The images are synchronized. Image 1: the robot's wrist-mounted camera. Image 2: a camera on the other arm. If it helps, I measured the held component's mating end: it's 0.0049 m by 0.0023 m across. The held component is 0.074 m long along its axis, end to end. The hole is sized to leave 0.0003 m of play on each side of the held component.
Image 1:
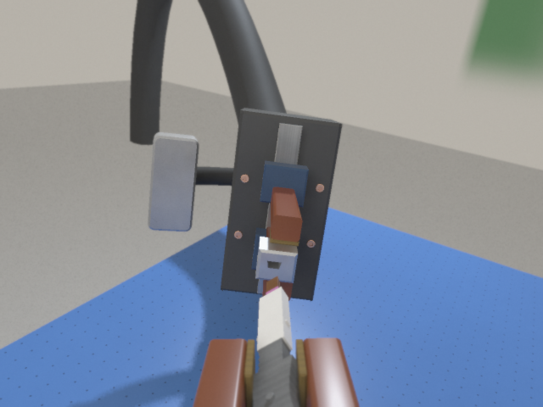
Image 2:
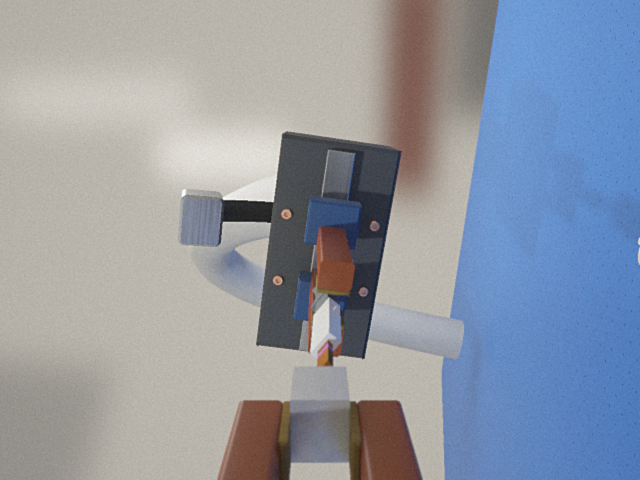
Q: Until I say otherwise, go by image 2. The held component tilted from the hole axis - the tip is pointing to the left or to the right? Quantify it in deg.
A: left, 1°

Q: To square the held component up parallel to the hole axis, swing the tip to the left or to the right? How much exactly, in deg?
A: right, 1°

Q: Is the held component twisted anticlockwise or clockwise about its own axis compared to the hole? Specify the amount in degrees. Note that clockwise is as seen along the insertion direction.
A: anticlockwise, 39°

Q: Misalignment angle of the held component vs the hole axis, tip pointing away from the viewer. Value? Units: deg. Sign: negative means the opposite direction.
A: 0
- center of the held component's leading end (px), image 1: (273, 281)
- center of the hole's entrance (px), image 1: (273, 265)
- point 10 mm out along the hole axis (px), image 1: (274, 275)
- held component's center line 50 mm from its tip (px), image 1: (275, 365)
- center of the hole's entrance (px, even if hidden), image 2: (317, 389)
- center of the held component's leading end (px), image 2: (325, 369)
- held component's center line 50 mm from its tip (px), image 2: (326, 303)
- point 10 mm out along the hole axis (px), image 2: (317, 369)
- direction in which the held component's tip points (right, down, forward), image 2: [-0.02, 0.22, -0.97]
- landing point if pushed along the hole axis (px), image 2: (325, 389)
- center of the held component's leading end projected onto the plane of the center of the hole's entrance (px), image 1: (273, 270)
